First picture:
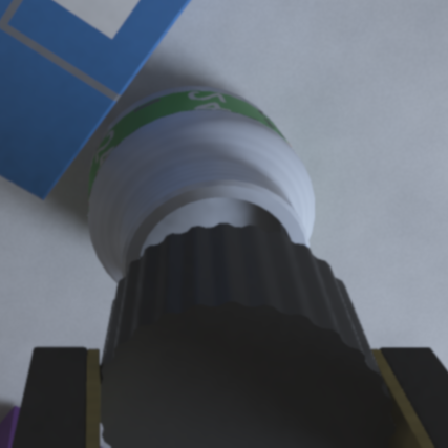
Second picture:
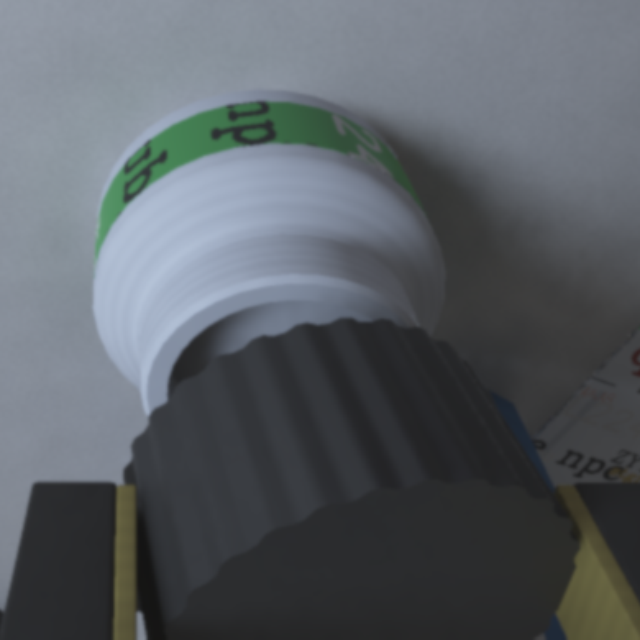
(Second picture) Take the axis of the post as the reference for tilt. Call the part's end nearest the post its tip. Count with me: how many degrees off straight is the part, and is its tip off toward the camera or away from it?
3 degrees, toward the camera.

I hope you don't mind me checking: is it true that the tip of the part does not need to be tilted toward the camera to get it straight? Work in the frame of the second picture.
Yes

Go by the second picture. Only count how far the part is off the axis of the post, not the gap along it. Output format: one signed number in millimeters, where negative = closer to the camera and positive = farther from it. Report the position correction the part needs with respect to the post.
3.7

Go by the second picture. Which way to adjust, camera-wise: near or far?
Far.

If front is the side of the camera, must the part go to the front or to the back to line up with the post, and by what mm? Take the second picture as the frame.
To the back, 3.7 mm.

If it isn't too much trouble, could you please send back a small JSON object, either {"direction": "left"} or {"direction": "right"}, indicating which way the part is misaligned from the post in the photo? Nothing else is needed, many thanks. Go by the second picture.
{"direction": "right"}

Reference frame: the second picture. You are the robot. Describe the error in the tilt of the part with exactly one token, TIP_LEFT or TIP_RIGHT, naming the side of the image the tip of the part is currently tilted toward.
TIP_LEFT
